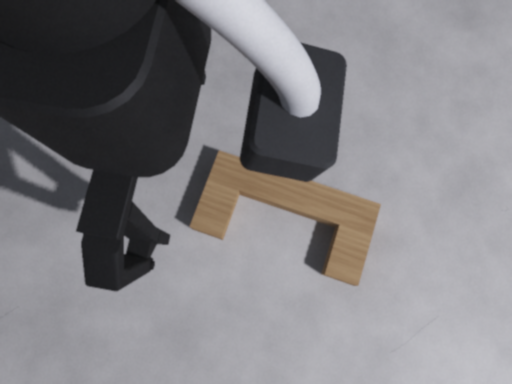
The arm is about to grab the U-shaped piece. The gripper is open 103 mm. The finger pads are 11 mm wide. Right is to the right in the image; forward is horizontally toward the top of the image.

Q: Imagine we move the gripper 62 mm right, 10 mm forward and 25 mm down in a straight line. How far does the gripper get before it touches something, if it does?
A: All the way
